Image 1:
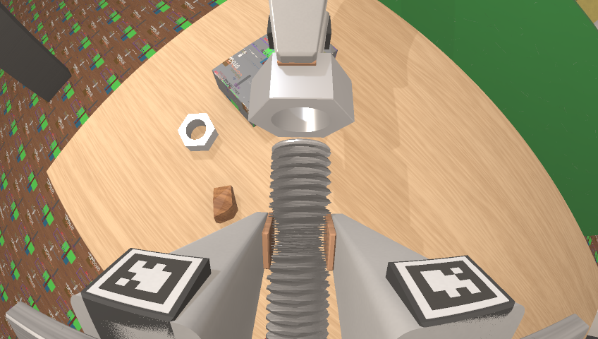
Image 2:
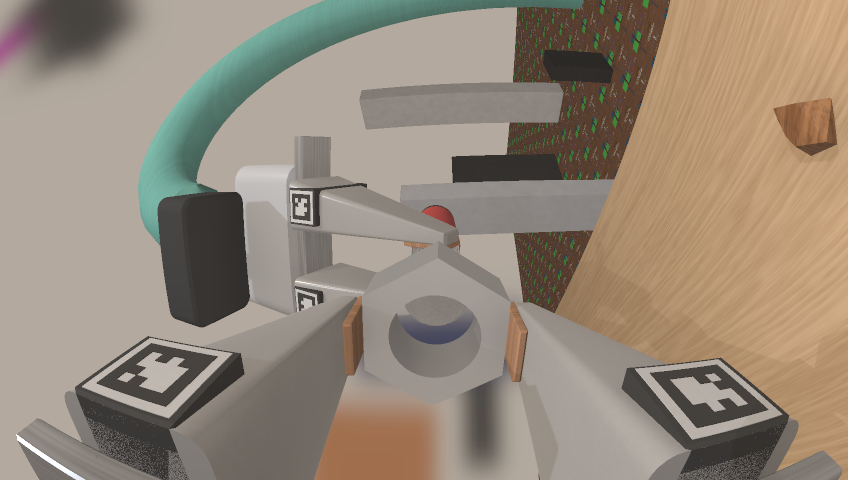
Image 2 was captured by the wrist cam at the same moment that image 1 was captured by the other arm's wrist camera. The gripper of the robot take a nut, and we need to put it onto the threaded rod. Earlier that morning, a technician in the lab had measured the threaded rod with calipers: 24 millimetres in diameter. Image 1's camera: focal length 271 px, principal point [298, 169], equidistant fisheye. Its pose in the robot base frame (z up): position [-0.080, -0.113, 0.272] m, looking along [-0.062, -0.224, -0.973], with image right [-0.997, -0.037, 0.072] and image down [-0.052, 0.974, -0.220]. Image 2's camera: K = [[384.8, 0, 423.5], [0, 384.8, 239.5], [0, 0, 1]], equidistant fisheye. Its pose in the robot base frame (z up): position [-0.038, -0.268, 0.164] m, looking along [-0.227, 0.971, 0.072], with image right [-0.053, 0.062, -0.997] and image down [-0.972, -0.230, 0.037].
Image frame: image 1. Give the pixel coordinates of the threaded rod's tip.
[301, 148]
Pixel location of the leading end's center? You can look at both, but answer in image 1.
[301, 121]
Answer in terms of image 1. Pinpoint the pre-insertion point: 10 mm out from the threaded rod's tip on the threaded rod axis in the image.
[301, 125]
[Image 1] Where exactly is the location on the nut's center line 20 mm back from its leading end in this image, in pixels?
[301, 80]
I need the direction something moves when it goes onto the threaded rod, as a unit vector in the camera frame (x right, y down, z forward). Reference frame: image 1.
[-0.02, 0.97, -0.25]
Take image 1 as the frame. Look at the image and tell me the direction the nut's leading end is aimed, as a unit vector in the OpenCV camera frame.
[-0.01, 0.97, -0.24]
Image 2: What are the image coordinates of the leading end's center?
[435, 309]
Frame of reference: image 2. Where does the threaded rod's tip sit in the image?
[435, 296]
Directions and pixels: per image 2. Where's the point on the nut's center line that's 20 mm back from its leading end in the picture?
[434, 338]
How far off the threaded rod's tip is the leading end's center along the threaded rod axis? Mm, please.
12.0 mm
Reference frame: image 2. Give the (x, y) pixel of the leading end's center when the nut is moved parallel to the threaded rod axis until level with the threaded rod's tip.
[435, 296]
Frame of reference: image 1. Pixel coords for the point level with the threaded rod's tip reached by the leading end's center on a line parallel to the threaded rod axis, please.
[300, 148]
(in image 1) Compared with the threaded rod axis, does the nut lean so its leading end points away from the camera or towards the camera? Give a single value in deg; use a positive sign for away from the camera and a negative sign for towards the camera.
0.8
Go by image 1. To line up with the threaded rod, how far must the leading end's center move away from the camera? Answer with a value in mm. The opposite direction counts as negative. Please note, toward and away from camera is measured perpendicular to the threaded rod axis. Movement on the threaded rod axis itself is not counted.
0.0
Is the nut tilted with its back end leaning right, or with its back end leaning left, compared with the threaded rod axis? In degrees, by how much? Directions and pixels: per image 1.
Left, 0.6°
